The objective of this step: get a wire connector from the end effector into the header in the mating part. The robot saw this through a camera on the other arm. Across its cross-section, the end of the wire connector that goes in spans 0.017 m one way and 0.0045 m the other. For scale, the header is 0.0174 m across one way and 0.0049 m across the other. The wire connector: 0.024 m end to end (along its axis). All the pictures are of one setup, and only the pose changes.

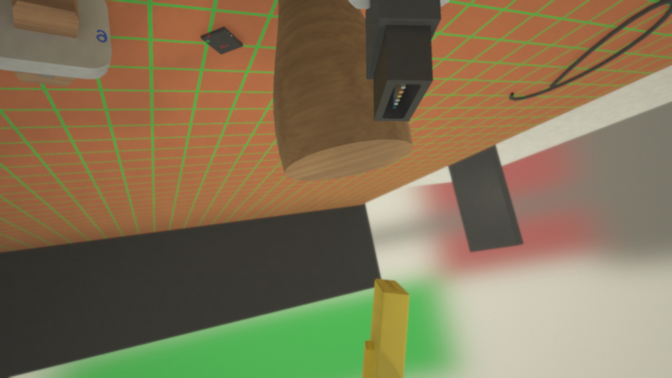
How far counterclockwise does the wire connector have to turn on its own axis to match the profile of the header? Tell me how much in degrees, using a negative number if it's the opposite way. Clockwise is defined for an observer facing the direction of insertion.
-2
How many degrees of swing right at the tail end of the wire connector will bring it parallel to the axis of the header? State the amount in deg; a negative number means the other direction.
+6
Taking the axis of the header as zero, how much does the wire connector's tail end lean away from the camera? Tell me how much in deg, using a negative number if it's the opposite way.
+3
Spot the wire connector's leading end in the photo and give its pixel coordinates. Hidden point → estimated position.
[390, 284]
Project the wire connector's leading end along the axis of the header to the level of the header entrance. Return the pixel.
[386, 103]
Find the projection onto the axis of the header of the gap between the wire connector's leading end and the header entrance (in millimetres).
36

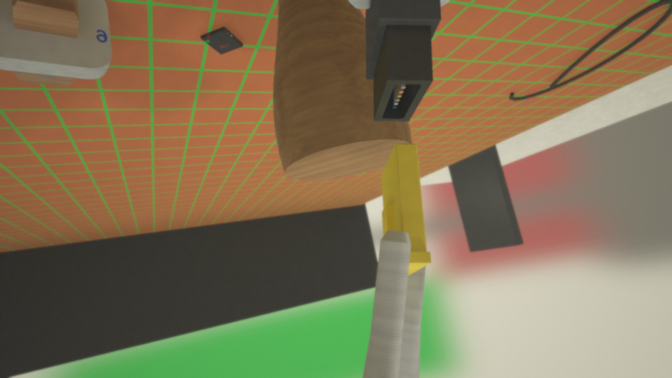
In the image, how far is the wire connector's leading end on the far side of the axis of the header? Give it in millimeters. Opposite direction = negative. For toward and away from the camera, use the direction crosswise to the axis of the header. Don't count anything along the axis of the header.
+10
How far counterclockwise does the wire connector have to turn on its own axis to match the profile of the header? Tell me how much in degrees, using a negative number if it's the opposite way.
+2
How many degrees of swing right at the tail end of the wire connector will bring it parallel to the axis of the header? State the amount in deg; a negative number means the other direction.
-3
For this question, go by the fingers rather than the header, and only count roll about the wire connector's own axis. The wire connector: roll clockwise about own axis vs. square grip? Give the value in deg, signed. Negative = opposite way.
+24
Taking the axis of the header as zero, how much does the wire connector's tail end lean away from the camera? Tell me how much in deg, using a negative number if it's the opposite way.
-10
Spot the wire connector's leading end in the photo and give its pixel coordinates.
[397, 160]
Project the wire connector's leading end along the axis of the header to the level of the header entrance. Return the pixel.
[396, 120]
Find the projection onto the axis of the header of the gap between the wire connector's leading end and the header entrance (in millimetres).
9
